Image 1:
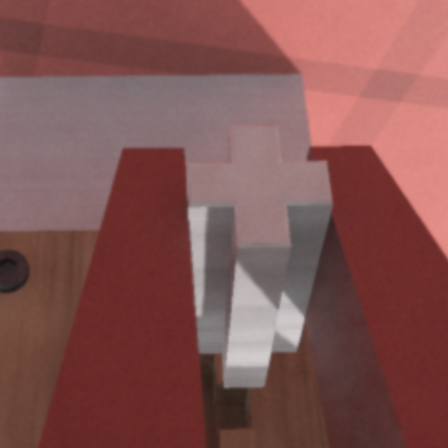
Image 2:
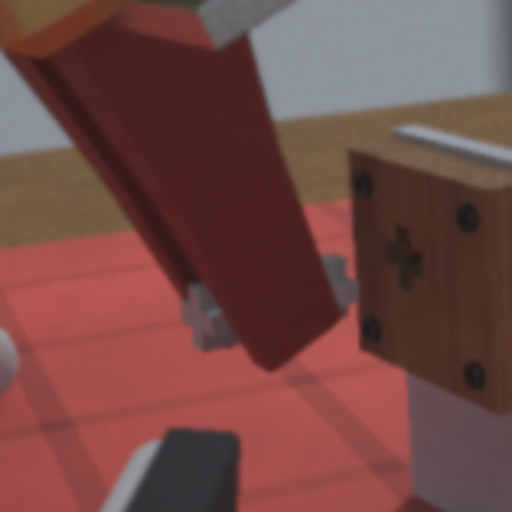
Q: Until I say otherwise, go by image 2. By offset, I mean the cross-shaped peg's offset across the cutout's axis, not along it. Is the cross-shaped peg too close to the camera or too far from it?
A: Too far
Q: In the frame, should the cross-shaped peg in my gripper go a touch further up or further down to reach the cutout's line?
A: up
